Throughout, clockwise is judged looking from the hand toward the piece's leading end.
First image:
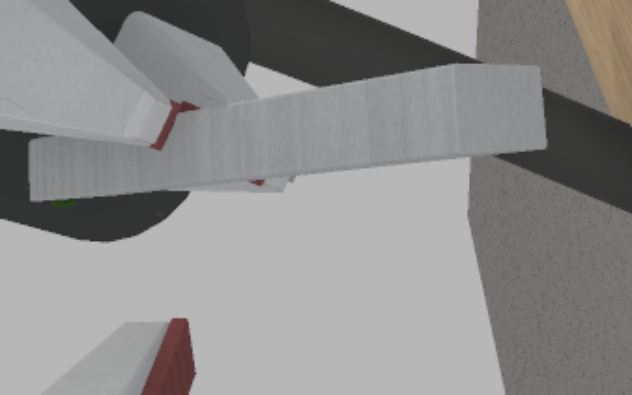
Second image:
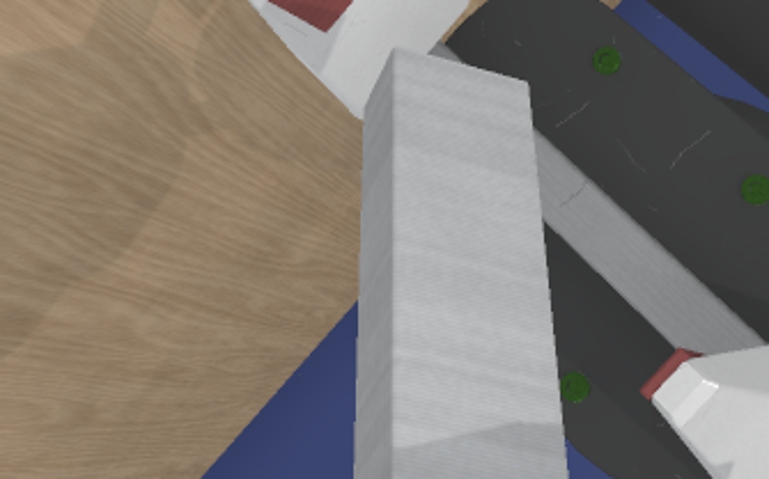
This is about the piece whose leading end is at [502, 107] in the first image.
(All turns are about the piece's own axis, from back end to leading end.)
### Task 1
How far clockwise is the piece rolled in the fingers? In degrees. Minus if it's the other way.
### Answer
19
